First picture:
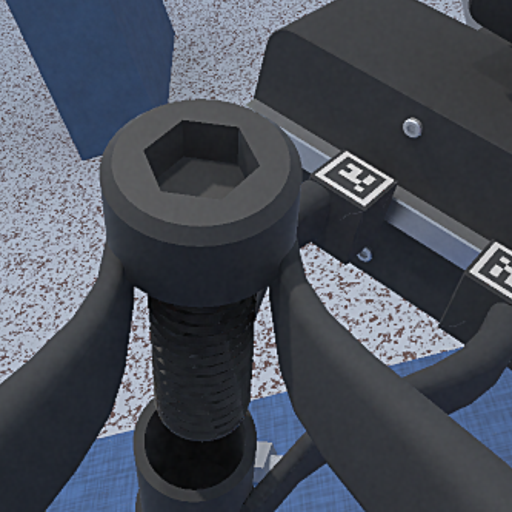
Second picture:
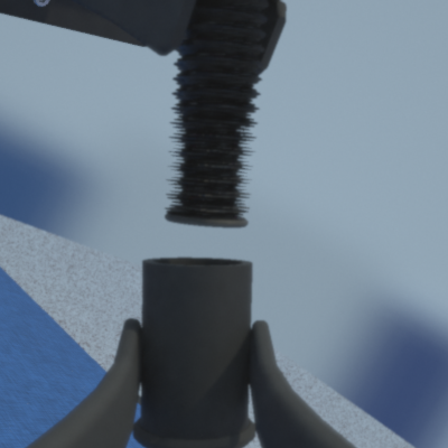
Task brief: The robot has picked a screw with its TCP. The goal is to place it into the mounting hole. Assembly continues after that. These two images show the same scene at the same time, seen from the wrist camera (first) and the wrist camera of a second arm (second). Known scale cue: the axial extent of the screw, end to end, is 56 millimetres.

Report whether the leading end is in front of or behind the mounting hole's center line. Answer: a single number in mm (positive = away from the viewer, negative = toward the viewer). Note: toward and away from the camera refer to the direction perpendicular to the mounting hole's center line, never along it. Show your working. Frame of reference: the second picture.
The second picture: leading end at [206, 223], mounting hole at [197, 261]
The first picture: leading end at [202, 399], mounting hole at [195, 438]
Let g be the gap along the axis, d the offset away from the second picture's camera, and s the offset to the right in the second picture
s ≈ 1.4 mm
In the second picture it looks 7.1 mm out along the axis: 1.0 g + 0.08 d = 7.1
In the first picture it looks 6.2 mm out along the axis: 0.39 g - 0.68 d + 0.62 s = 6.2
Solving: g = 7.4 mm, d = -3.6 mm
Final answer: -3.6
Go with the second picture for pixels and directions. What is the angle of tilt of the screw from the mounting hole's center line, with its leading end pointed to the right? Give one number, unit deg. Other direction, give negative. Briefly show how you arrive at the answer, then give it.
Leading end at [206, 223]
30 mm back along its center line: [219, 53]
If it were straight, that would be at [209, 55]
The difference has a component of 9.3 px to the right
At about 5.63 px/mm, that's 9.3 / 5.63 = 1.7 mm
Its tail end leans asin(1.7 / 30) = 3° that way, so its leading end points to the left
Final answer: -3
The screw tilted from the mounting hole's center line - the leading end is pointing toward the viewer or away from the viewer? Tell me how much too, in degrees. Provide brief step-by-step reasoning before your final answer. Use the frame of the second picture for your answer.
Leading end at [206, 223]
30 mm back along its center line: [219, 53]
If it were straight, that would be at [209, 55]
The difference has a component of 2.4 px toward the viewer
At about 1.31 px/mm, that's 2.4 / 1.31 = 1.8 mm
Its tail end leans asin(1.8 / 30) = 3° that way, so its leading end points away from the viewer
Final answer: 3° away
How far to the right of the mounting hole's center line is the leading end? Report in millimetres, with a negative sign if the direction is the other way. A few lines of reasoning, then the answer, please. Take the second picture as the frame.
Leading end at [206, 223], mounting hole at [197, 261]
Gap along the axis ≈ 7.4 mm
Pushed straight in, it lands at [205, 263]
Its miss has a component of 7.6 px to the right
Scale that way ≈ 5.36 px/mm
Offset = 7.6 / 5.36 = 1.4 mm
Final answer: +1.4
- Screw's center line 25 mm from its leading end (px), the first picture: [202, 309]
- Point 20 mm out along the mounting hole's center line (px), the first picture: [194, 384]
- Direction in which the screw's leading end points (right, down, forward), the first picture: [-0.03, 0.72, 0.70]
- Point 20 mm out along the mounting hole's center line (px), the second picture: [200, 154]
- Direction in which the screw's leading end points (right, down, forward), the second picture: [-0.08, 0.99, 0.15]
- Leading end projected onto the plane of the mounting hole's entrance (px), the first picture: [202, 418]
